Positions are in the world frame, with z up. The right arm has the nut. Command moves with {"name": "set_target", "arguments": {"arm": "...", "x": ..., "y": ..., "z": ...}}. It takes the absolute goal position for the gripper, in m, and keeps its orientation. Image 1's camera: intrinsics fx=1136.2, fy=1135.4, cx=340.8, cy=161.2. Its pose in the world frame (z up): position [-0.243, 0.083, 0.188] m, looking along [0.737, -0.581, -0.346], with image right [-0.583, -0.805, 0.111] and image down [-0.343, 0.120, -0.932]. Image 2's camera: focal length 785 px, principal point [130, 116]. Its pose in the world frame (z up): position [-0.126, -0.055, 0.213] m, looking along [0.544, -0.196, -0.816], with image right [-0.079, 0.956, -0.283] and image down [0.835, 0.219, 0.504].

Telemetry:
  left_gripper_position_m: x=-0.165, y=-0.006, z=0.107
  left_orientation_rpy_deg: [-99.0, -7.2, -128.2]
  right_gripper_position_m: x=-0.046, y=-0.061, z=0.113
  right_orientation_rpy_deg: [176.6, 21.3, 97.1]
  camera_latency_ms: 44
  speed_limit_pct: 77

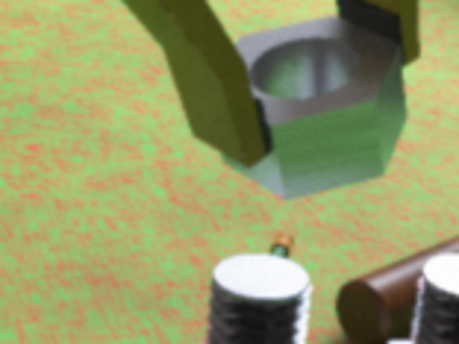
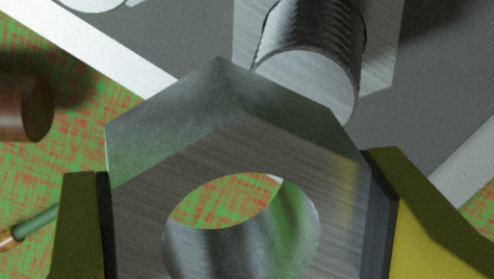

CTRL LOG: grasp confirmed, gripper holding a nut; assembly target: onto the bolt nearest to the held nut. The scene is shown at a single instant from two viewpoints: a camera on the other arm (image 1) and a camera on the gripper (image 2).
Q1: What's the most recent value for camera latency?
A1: 44 ms

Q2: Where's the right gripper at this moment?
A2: x=-0.046, y=-0.061, z=0.113

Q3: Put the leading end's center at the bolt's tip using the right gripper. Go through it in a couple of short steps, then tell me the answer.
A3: Now at x=-0.046, y=-0.061, z=0.113
Move by x=0.001, y=0.011, z=-0.033
x: -0.046 + 0.001 = -0.045
y: -0.061 + 0.011 = -0.050
z: 0.113 - 0.033 = 0.080
Answer: {"name": "set_target", "arguments": {"arm": "right", "x": -0.045, "y": -0.050, "z": 0.080}}
